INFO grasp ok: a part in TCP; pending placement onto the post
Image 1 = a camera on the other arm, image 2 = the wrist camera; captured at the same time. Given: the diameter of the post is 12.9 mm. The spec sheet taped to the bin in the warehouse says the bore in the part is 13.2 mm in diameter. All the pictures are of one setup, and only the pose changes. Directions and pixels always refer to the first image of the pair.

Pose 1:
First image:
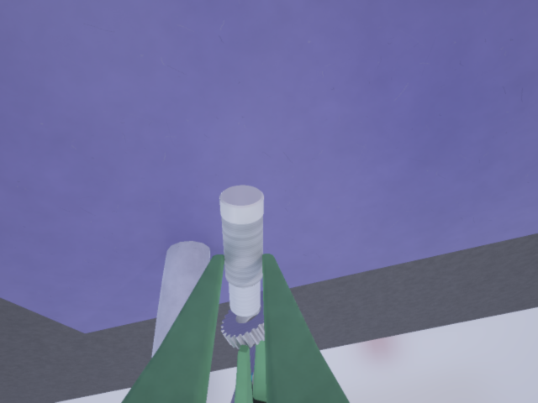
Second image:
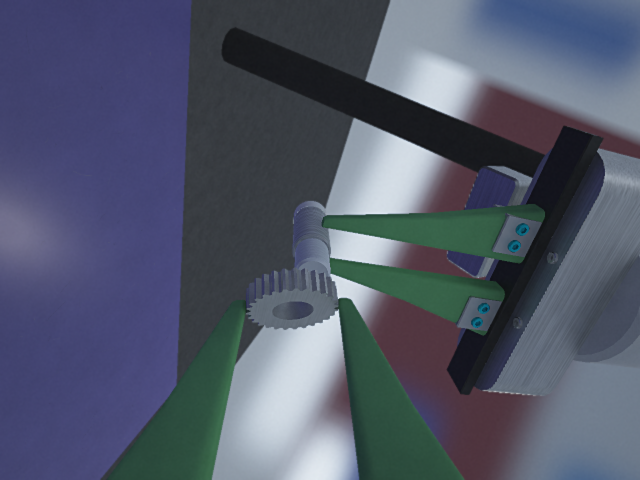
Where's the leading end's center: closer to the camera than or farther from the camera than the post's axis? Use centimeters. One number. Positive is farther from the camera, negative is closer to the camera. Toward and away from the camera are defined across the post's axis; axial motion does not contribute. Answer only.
0.70

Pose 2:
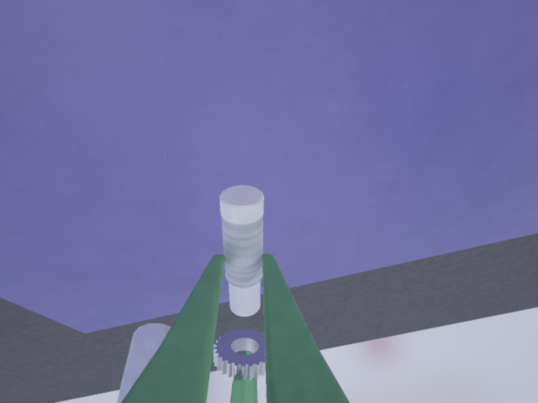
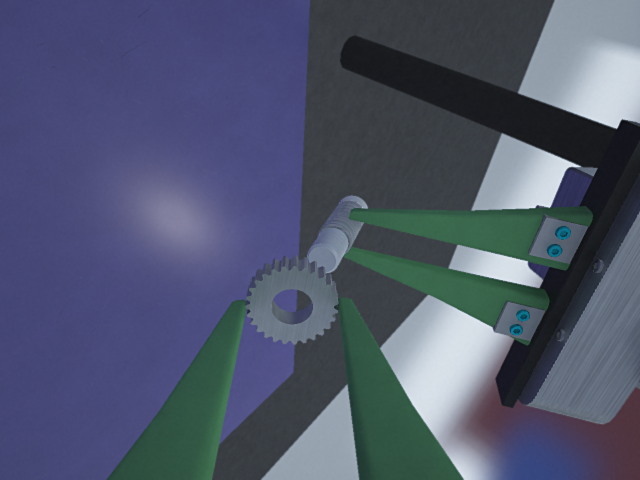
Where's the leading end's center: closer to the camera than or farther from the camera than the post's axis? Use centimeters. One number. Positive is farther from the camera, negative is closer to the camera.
0.20

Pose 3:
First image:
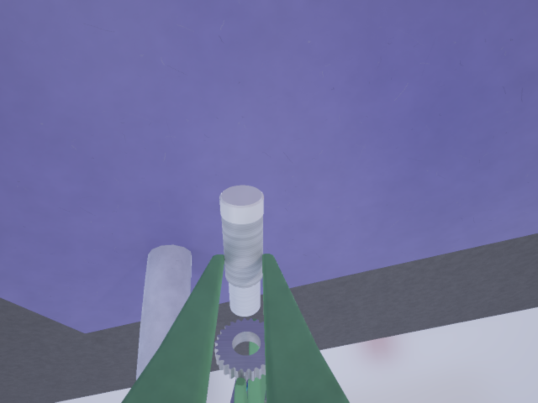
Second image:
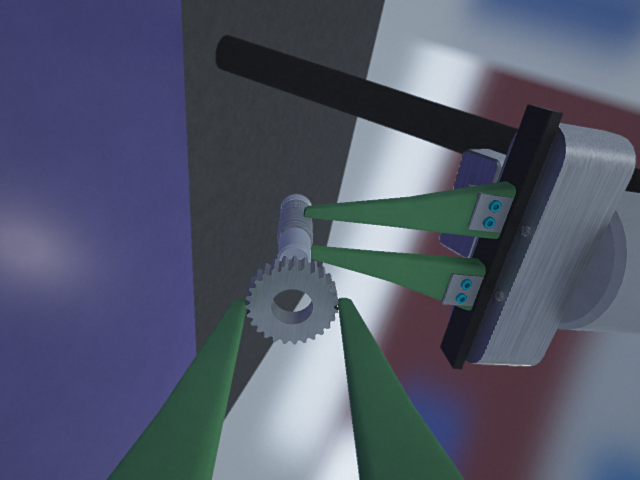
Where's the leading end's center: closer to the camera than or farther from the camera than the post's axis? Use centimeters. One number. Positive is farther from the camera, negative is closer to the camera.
0.00

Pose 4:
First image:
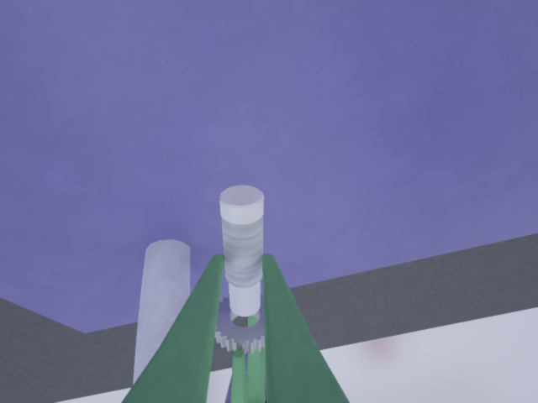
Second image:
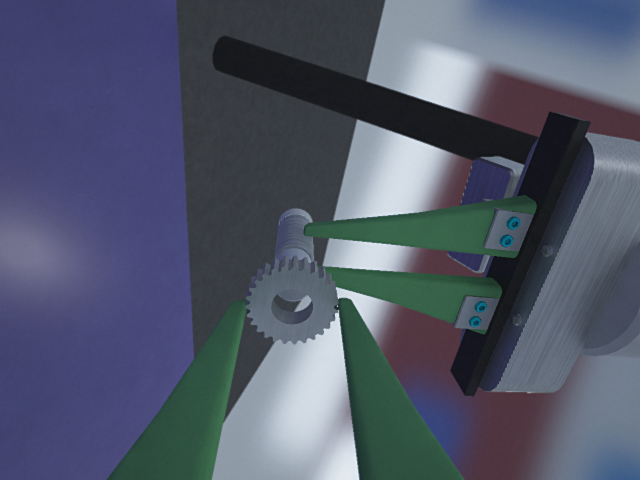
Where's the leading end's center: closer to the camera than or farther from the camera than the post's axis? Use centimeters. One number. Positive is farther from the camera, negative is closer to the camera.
0.00
